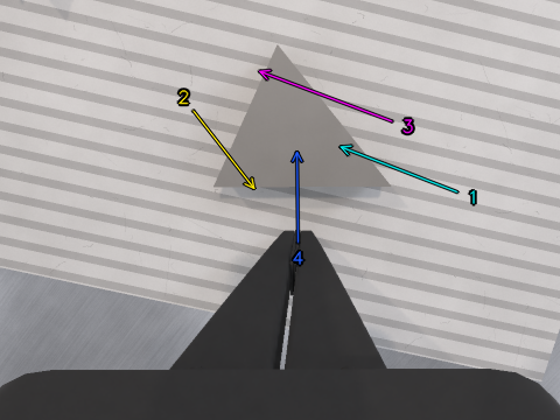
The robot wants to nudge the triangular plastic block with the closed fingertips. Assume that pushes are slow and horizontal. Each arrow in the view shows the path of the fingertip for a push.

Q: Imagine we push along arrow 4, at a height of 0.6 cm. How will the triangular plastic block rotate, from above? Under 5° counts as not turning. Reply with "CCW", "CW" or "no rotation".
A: no rotation
